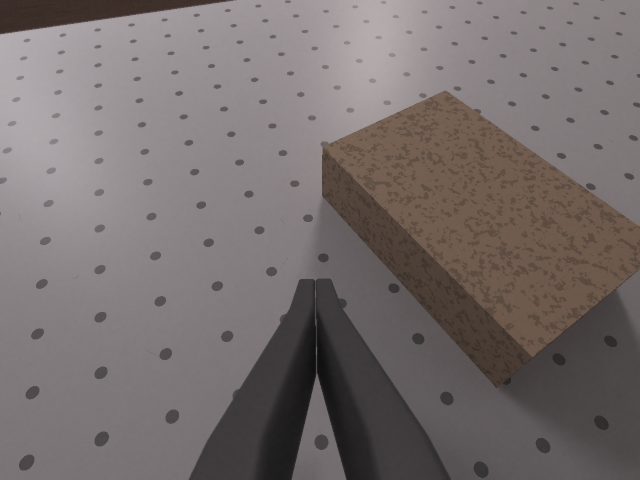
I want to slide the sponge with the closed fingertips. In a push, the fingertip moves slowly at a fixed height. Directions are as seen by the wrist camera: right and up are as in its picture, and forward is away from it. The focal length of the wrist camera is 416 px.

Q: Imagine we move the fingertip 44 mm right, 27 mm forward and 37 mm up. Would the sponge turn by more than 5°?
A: Yes.

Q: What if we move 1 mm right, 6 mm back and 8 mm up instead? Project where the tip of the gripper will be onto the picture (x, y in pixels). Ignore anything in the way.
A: (317, 289)

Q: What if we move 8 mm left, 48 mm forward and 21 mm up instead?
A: (299, 245)

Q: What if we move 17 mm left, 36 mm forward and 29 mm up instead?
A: (275, 226)

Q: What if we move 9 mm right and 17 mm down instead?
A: (342, 363)
